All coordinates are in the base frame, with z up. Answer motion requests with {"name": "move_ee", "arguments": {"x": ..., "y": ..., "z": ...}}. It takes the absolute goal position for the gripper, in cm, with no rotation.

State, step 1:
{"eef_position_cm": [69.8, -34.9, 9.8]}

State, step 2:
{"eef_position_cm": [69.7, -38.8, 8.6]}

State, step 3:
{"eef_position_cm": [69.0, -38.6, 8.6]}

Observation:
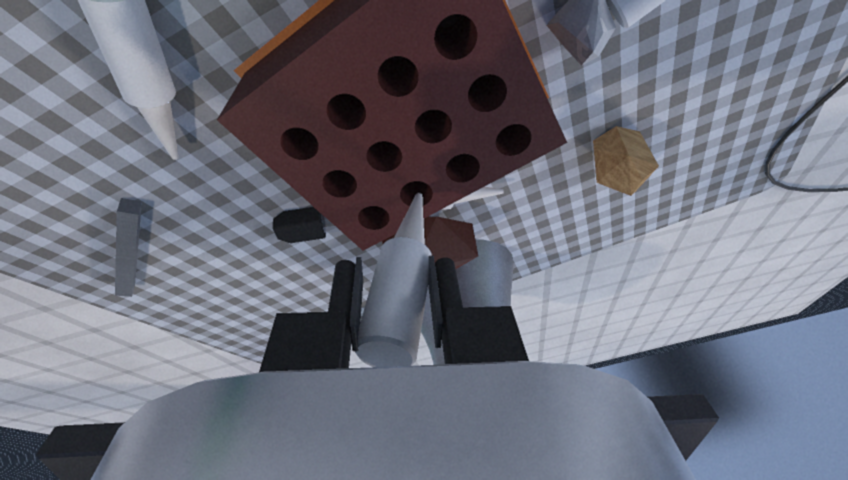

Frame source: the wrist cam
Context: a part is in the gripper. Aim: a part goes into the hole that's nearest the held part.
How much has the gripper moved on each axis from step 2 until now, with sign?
[-0.7, 0.2, 0.0]
